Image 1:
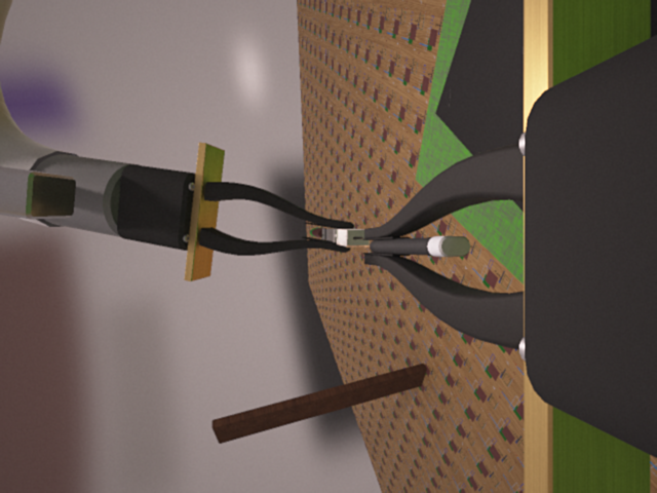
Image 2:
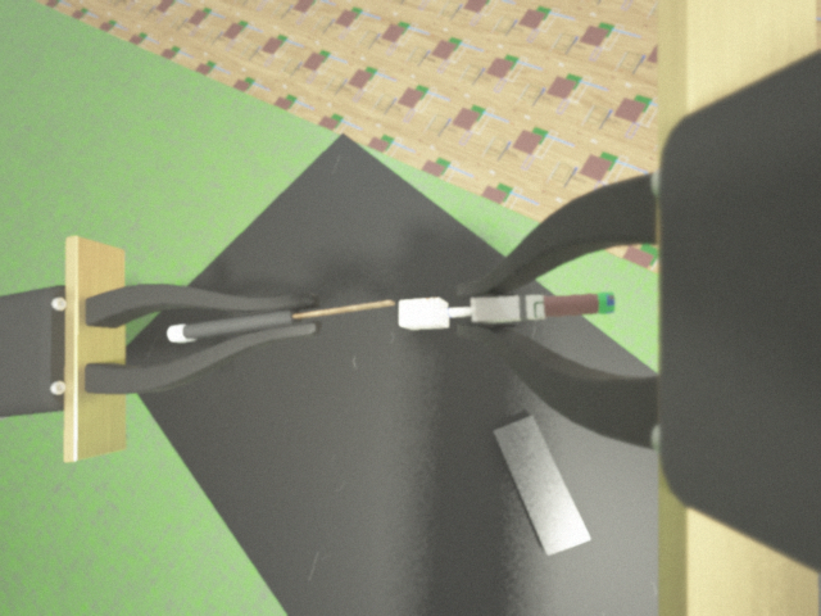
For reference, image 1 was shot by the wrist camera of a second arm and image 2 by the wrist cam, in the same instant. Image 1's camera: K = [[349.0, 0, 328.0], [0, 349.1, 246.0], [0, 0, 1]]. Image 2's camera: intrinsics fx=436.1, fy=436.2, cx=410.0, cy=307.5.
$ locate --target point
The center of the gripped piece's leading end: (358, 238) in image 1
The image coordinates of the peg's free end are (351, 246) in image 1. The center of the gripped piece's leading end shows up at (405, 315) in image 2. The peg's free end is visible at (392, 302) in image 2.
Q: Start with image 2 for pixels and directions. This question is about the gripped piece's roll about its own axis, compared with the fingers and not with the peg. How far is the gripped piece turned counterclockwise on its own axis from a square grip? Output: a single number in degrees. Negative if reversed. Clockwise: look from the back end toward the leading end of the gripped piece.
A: -8
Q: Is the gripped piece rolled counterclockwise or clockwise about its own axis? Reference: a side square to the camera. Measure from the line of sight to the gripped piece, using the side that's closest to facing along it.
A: clockwise
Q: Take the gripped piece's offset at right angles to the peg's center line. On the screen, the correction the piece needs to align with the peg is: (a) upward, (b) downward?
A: (a) upward
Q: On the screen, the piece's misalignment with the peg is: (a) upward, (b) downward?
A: (b) downward
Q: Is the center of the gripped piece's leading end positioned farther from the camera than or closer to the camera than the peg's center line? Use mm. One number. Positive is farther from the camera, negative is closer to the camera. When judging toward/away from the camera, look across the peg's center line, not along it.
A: 4.5
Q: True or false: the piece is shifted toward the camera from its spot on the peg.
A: False
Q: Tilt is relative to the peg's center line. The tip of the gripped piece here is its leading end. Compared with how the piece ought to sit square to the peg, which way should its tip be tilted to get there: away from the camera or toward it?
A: Toward it
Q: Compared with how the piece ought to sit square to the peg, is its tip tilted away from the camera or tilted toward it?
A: Away from the camera
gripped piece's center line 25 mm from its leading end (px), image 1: (341, 235)
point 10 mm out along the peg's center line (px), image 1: (345, 246)
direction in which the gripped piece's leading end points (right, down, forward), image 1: [0.35, 0.09, -0.93]
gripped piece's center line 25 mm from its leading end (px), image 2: (470, 311)
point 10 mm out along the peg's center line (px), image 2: (418, 298)
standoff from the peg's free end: 3.3 mm
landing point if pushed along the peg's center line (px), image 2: (397, 316)
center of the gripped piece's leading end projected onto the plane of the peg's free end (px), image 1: (360, 238)
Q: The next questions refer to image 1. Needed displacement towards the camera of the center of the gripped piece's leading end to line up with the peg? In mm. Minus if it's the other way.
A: 5.4
